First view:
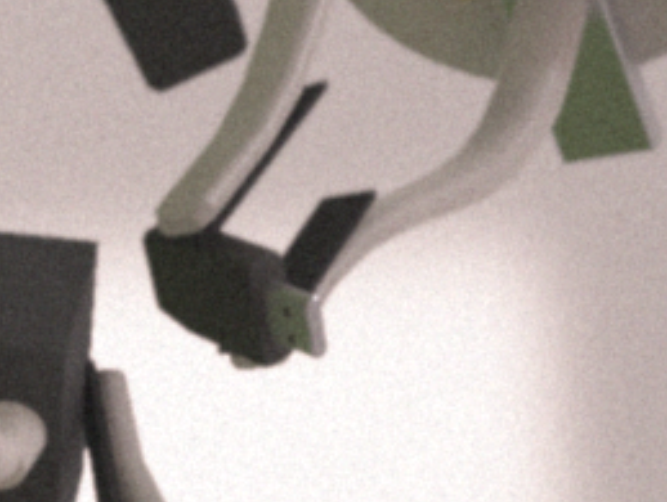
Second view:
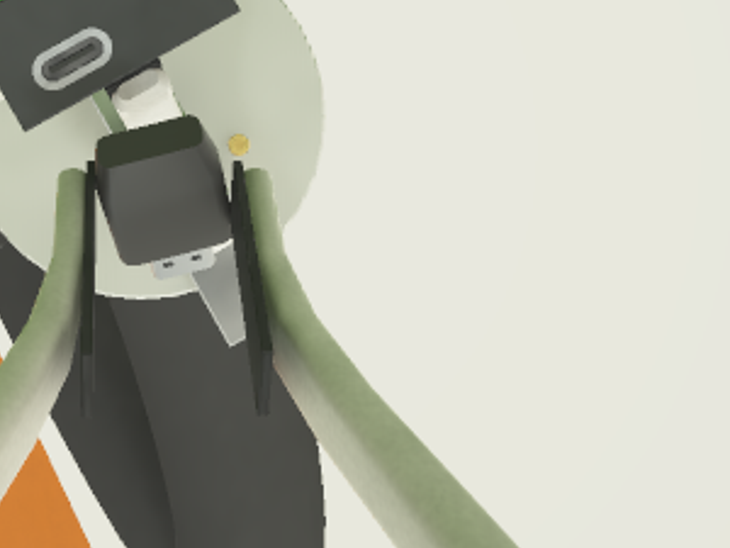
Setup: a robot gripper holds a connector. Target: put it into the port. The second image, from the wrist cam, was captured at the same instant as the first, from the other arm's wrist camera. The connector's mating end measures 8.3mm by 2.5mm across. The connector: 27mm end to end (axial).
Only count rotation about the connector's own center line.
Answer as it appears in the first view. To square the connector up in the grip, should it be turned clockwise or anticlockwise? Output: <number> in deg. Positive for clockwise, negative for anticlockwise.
-10

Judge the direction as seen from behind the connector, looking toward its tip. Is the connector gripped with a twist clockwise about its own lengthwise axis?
no

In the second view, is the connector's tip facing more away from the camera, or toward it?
away

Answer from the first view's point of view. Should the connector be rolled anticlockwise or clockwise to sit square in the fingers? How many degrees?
10 deg anticlockwise

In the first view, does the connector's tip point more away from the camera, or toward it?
toward
